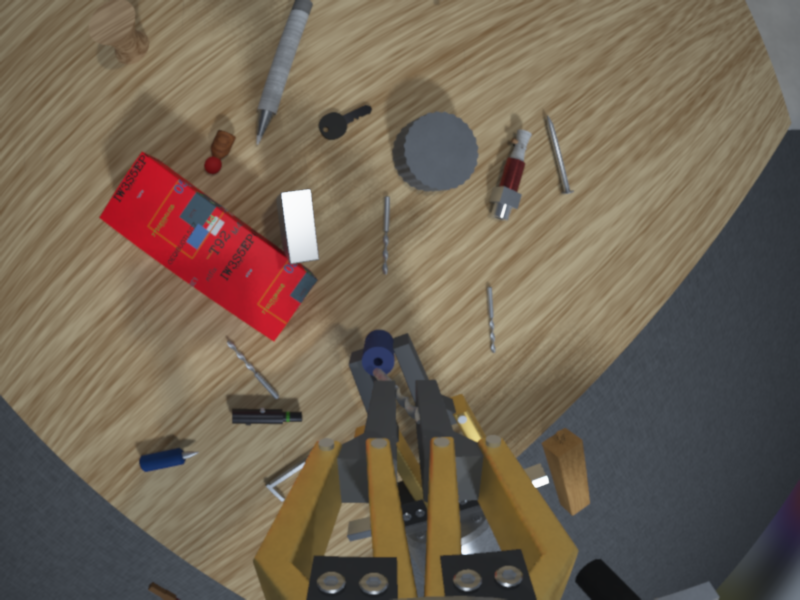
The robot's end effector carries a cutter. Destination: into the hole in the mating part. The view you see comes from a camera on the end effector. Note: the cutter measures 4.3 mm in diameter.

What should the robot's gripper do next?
Tilt the cutter's tail end 15.8 degrees left and 9.6 degrees away from the camera, pivoting on its leading end. Move the cutter 1 mm toward the camera. Then push it straight in.
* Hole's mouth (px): [378, 361]
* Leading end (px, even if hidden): [377, 372]
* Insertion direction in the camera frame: [-0.02, -0.28, 0.96]
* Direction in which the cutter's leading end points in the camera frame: [-0.30, -0.13, 0.94]
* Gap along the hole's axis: 10 mm
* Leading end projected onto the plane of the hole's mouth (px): [377, 363]
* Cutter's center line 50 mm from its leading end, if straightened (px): [373, 433]
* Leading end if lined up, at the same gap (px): [377, 370]
